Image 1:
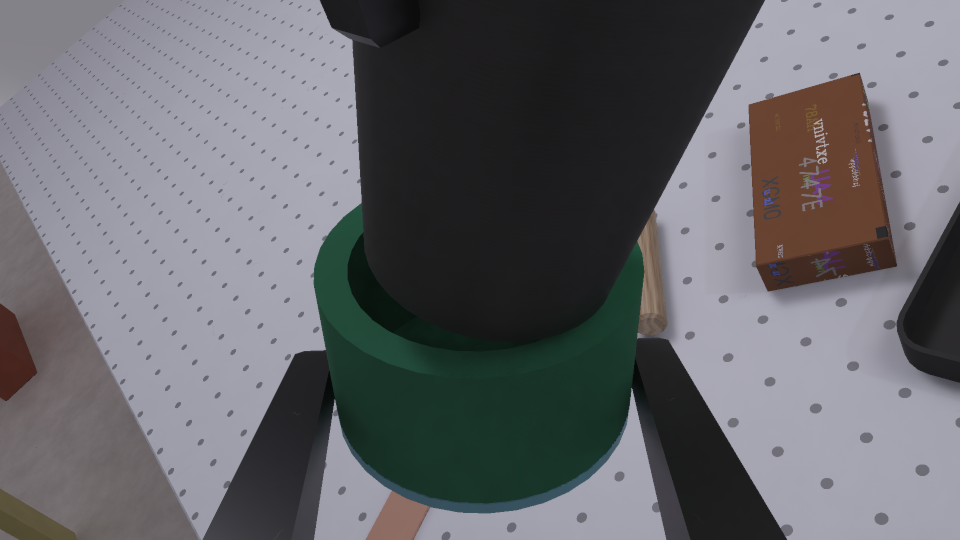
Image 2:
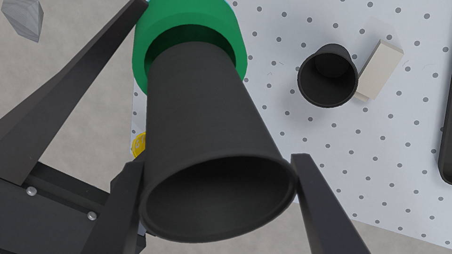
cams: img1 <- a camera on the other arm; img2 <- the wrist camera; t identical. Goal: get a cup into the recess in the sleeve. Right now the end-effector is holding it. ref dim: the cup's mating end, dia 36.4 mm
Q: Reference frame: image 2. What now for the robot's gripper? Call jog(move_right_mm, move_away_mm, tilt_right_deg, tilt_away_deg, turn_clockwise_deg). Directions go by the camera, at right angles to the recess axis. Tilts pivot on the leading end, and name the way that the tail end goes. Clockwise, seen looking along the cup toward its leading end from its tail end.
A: jog(0.2, -2.8, -5, -10, 0)

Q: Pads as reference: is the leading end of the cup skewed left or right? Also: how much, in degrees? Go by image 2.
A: left, 9 degrees
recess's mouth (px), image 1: (478, 259)
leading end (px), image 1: (490, 248)
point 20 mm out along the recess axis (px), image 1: (474, 144)
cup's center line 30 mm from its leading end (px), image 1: (530, 67)
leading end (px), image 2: (191, 76)
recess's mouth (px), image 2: (190, 66)
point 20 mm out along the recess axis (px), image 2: (193, 93)
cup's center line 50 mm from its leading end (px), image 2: (213, 172)
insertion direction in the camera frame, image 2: [-0.12, -0.63, 0.76]
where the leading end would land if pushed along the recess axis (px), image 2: (190, 71)
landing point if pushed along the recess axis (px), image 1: (491, 268)

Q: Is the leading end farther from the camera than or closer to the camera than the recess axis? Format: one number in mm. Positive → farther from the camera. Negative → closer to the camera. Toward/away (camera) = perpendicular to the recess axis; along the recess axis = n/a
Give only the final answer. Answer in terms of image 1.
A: -2.1

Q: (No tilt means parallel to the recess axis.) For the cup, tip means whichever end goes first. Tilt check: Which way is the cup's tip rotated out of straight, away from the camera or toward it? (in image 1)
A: The tip is rotated 3° away from the camera.

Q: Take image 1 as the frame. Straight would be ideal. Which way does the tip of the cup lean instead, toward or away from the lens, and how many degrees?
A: Away from the lens, 3°
